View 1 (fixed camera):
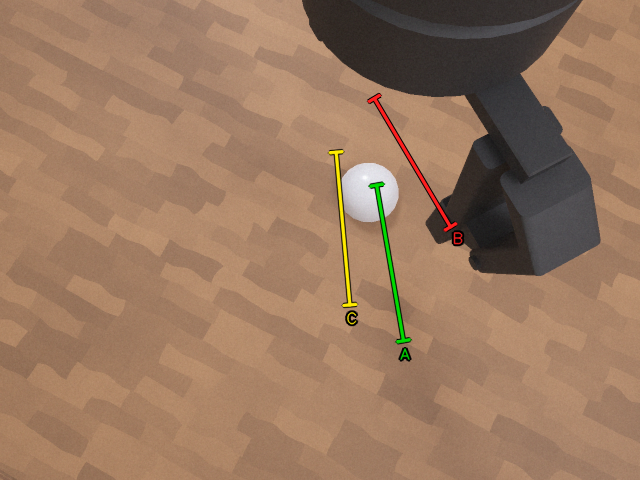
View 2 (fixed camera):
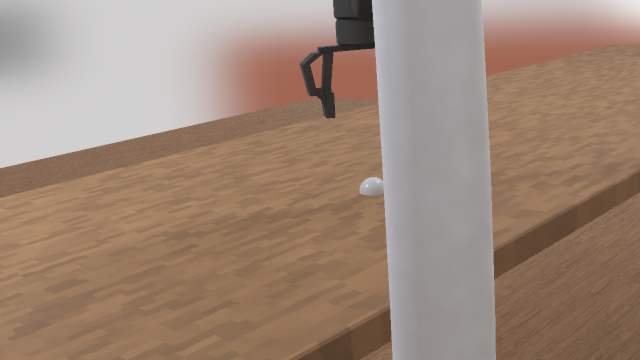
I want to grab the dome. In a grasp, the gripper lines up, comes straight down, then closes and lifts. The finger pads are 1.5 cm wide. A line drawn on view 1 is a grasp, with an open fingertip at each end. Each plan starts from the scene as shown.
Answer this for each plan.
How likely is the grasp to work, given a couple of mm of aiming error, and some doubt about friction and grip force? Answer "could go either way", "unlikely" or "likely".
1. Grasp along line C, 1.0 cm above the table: unlikely
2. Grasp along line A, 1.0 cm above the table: unlikely
